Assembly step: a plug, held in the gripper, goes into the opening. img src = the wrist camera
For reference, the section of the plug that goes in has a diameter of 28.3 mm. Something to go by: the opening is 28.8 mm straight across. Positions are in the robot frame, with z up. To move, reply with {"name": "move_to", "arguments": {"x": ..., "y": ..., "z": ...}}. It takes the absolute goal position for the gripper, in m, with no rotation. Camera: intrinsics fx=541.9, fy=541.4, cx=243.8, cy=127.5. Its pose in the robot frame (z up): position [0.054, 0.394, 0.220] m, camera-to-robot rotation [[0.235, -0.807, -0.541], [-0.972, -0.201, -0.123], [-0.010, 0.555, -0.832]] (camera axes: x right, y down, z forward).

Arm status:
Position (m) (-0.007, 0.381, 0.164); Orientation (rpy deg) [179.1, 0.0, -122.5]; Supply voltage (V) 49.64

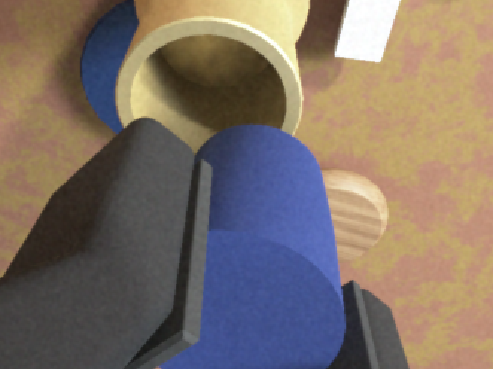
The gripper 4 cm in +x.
{"name": "move_to", "arguments": {"x": 0.033, "y": 0.381, "z": 0.164}}
